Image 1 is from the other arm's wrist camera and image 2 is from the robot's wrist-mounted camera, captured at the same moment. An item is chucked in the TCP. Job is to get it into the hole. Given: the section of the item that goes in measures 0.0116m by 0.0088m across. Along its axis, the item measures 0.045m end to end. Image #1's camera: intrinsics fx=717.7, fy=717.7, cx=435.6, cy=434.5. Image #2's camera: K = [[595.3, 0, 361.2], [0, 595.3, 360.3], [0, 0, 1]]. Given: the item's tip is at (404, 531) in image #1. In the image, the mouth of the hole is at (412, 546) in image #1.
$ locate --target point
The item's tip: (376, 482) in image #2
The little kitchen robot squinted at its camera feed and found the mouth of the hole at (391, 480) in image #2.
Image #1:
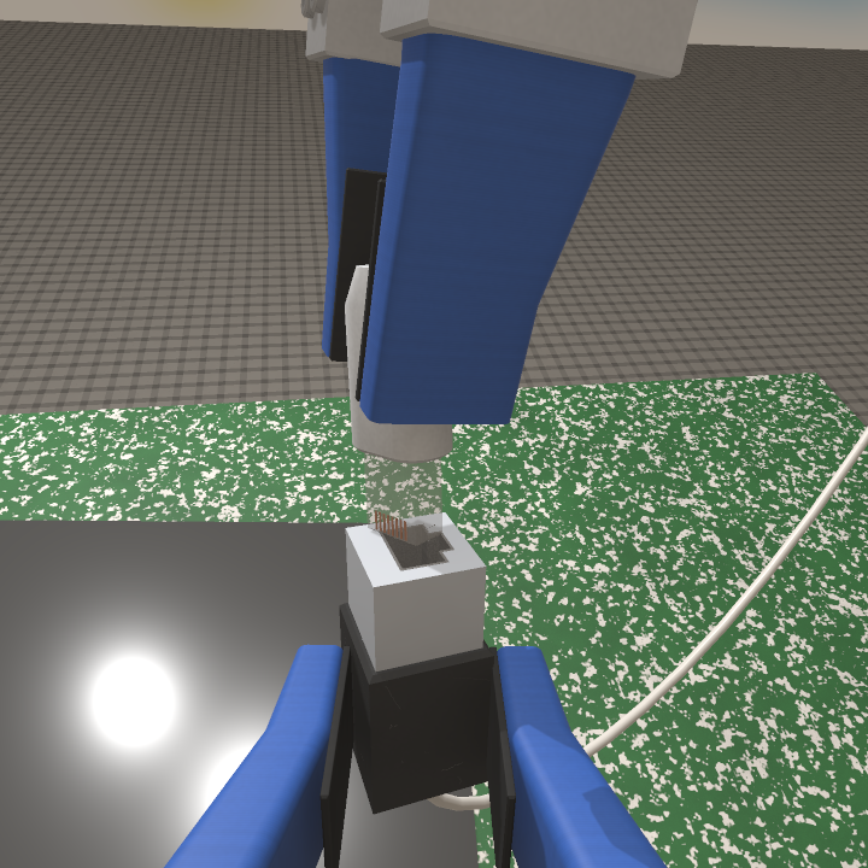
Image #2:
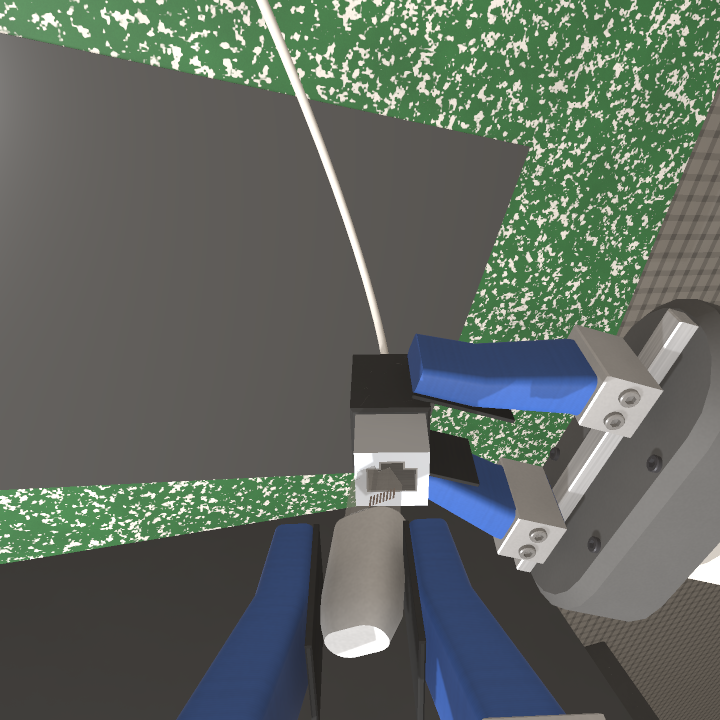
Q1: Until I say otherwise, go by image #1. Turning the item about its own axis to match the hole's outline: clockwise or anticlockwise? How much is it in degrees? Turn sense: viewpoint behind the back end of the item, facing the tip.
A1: Clockwise, 28.8°

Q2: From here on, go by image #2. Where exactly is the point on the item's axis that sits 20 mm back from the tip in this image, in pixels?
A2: (368, 543)

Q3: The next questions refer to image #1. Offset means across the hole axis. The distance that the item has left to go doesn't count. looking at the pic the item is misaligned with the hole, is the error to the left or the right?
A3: to the left

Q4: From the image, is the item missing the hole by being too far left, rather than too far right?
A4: Yes

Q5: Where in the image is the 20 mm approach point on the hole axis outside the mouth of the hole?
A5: (412, 435)

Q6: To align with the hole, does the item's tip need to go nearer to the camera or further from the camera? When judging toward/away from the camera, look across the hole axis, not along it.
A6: Nearer

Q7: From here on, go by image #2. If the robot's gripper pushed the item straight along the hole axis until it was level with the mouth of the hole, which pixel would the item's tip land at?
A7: (376, 480)

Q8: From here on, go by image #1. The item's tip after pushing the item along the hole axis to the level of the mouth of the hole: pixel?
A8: (404, 535)

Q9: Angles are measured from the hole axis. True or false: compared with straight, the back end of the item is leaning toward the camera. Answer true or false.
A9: false

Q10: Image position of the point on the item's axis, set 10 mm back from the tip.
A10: (402, 476)

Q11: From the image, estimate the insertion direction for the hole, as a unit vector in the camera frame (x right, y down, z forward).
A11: [-0.01, 0.93, 0.37]

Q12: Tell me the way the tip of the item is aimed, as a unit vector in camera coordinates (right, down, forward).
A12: [0.02, 0.96, 0.29]

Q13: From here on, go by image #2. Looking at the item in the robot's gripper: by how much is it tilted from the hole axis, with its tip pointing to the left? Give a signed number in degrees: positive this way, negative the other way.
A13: -5.3

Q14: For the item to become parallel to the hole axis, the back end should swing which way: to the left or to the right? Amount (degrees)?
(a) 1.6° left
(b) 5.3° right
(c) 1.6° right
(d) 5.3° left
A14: b
